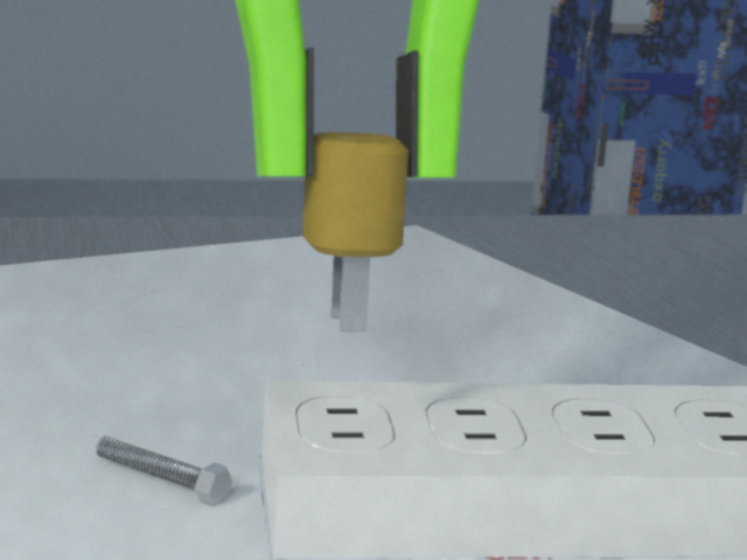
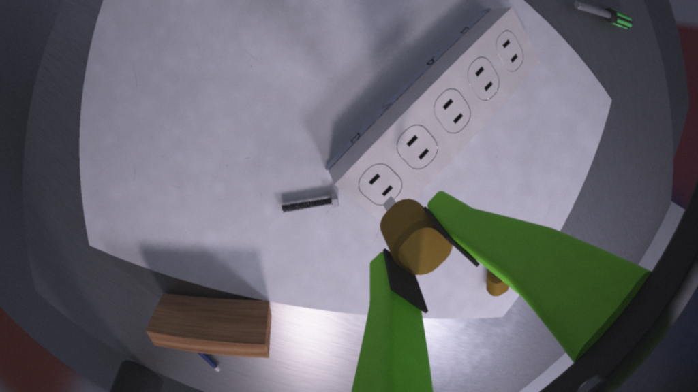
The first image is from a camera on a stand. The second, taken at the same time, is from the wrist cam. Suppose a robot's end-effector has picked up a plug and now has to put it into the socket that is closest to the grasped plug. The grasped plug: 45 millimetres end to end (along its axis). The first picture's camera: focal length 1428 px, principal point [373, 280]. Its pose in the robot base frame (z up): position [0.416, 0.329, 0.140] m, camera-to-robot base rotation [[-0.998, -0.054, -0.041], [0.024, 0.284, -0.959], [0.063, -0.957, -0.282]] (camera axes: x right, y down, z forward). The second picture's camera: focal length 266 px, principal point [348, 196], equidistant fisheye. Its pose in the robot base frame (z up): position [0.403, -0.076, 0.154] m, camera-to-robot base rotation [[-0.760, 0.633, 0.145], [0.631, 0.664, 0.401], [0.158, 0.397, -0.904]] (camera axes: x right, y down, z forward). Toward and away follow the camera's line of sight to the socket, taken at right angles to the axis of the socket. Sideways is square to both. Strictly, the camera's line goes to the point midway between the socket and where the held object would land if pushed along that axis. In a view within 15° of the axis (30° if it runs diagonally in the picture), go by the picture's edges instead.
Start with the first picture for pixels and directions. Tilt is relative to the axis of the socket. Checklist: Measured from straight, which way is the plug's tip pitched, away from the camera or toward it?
The tip is pitched 10° toward the camera.
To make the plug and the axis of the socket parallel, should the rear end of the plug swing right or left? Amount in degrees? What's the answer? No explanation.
1° right
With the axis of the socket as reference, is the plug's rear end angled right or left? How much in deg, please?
1° left
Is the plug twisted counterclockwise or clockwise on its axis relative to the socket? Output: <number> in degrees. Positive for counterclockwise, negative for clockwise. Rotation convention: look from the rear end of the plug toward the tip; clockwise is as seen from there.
4
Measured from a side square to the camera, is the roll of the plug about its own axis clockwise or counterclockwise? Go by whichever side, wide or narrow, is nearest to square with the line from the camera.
counterclockwise
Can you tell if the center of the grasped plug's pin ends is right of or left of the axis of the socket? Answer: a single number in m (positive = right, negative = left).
-0.0011
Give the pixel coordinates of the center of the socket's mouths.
[344, 423]
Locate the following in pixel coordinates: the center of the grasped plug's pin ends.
[348, 324]
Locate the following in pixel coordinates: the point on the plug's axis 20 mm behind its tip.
[352, 243]
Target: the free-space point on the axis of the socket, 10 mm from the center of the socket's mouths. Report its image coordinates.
[347, 386]
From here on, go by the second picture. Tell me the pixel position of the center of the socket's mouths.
[381, 185]
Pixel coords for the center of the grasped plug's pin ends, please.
[395, 207]
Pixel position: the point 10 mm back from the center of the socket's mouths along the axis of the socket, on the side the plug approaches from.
[386, 192]
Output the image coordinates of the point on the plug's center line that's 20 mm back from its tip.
[406, 223]
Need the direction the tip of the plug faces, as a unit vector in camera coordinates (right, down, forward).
[-0.10, -0.35, 0.93]
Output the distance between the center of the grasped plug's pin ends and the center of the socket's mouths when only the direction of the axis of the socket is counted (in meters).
0.0268
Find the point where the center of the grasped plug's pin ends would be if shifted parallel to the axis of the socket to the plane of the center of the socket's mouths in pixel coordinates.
[379, 186]
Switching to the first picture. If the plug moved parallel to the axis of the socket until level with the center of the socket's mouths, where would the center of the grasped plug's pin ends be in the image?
[340, 423]
